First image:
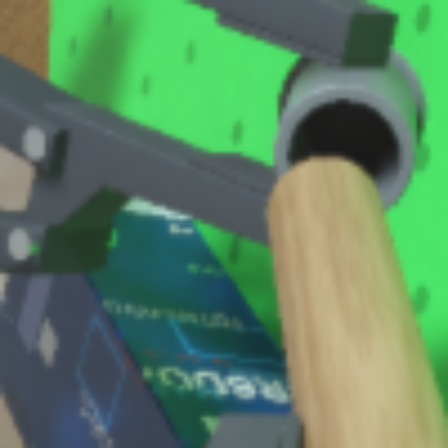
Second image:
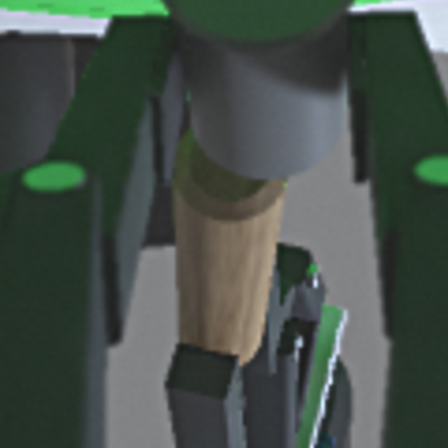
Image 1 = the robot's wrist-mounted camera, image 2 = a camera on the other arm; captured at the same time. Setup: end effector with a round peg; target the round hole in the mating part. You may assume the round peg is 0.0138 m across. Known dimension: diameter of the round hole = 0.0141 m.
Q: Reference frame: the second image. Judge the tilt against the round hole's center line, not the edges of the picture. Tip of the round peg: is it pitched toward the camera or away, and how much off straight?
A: Toward, 8.2°
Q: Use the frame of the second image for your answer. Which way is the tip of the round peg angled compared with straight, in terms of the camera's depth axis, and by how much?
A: Toward the camera, 8.2°
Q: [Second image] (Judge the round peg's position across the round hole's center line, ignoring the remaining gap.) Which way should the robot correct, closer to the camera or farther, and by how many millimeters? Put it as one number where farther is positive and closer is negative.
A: +0.8 mm
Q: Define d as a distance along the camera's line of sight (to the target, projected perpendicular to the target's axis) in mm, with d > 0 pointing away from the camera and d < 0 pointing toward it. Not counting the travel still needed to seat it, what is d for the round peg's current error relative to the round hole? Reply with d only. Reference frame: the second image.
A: -0.8
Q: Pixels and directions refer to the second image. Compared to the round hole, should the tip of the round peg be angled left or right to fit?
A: Left.
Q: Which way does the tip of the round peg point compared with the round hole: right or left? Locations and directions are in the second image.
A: Right
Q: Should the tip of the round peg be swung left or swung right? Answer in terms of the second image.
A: It should be swung left.
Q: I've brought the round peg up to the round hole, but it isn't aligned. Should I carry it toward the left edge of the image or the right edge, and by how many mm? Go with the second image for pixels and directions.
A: The right edge, 4.7 mm
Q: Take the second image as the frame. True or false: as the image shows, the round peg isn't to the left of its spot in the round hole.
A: False
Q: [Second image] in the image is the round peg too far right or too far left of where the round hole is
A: too far left
